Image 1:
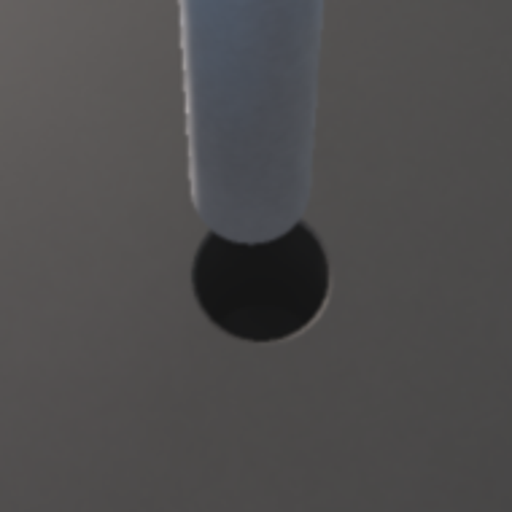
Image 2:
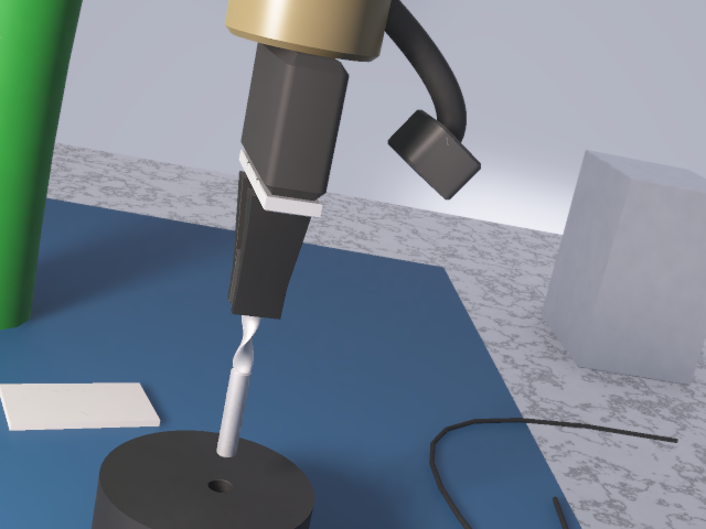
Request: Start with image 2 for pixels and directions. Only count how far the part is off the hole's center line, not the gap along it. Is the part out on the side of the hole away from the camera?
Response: No
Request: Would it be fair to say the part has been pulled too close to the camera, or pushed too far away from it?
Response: pulled
